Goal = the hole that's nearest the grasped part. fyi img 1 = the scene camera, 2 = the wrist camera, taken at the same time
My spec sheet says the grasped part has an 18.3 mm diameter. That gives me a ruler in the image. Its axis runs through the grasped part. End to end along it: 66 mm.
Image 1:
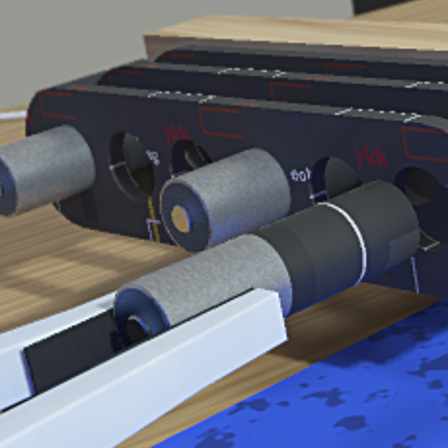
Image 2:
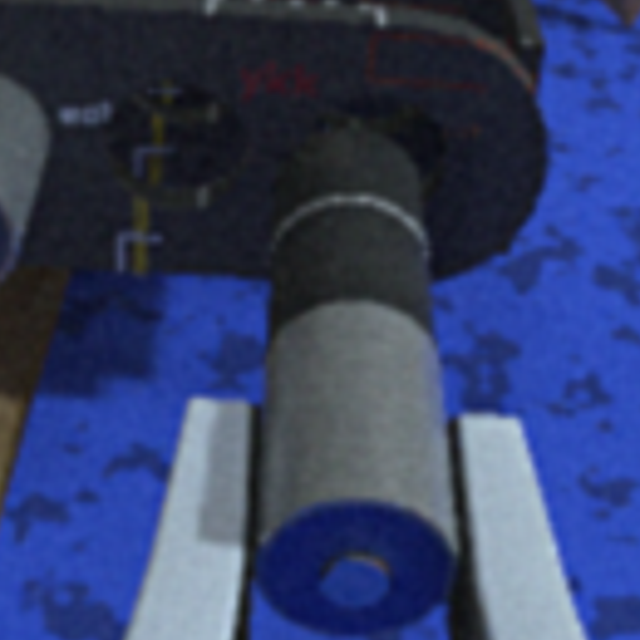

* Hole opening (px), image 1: (421, 209)
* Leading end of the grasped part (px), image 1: (389, 221)
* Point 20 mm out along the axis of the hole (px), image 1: (355, 239)
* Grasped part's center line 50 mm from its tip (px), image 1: (206, 302)
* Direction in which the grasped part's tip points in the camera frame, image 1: [0.65, -0.32, 0.69]
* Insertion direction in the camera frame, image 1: [0.65, -0.33, 0.69]
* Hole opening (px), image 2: (375, 160)
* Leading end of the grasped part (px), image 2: (346, 191)
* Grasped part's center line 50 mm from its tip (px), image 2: (353, 461)
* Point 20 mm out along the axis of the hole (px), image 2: (381, 248)
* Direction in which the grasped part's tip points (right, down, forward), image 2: [0.07, -0.55, 0.83]
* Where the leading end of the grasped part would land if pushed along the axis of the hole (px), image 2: (345, 165)
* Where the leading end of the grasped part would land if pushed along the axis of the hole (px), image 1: (409, 211)

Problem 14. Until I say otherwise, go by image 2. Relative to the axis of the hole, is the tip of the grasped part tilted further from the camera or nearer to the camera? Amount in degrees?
Further, 1 degree

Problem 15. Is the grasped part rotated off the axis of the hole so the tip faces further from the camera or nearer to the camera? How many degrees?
Further, 1 degree

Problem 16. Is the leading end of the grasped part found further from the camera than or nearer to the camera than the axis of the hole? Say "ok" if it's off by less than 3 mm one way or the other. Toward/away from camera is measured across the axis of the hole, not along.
ok

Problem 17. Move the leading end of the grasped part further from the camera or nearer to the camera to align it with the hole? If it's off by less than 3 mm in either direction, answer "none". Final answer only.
none

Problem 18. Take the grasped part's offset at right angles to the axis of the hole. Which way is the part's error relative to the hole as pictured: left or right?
Left

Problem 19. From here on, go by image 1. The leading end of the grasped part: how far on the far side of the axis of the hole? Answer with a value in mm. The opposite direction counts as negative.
3.8

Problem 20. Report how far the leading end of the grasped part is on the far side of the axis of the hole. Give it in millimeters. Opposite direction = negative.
3.8
